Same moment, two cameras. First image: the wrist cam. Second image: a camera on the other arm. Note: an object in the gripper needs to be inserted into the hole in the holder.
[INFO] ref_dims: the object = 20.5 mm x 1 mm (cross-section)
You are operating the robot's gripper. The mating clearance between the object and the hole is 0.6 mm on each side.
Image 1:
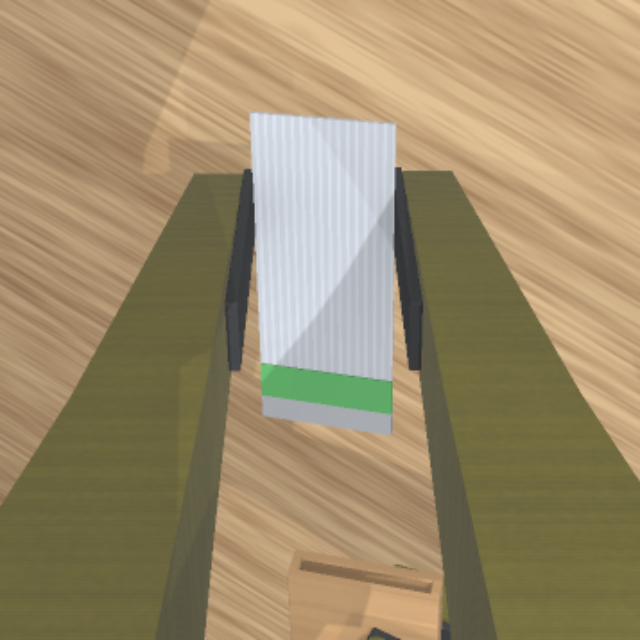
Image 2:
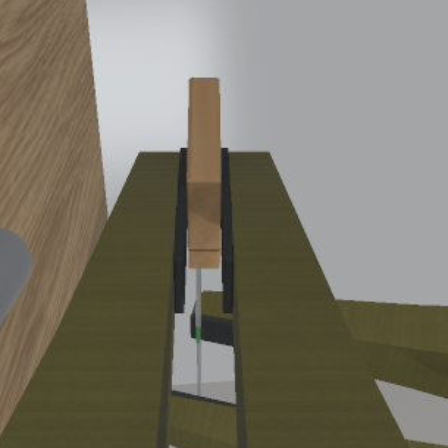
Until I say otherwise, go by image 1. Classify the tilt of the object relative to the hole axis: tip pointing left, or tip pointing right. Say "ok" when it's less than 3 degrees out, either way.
ok
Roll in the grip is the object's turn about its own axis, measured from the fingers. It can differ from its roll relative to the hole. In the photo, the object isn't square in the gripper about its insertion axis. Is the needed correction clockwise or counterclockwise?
Counterclockwise
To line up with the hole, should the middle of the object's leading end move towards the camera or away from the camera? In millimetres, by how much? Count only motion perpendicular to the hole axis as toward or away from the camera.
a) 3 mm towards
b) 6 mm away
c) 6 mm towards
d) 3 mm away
a
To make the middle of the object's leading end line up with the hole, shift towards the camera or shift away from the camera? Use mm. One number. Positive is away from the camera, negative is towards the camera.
-3
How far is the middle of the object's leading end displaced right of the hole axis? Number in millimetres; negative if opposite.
-6
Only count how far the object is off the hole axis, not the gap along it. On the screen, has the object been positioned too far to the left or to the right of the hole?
It has been positioned too far to the left.
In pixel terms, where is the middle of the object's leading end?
(326, 423)
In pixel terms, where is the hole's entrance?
(364, 574)
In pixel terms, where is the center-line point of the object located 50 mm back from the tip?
(322, 131)
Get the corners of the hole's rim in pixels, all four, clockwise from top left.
(302, 558), (431, 581), (429, 592), (299, 568)
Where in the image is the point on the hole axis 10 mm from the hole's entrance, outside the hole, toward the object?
(364, 528)
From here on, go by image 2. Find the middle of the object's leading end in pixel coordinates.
(198, 275)
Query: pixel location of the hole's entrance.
(204, 213)
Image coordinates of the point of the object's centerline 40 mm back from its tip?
(199, 372)
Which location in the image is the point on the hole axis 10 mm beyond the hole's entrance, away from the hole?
(204, 245)
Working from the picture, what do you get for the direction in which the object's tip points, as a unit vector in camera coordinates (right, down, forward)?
[0.00, -0.75, -0.67]
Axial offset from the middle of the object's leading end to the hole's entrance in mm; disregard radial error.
29 mm
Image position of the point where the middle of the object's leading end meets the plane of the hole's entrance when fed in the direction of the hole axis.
(197, 189)
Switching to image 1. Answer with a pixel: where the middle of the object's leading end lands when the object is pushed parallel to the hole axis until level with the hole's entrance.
(330, 561)
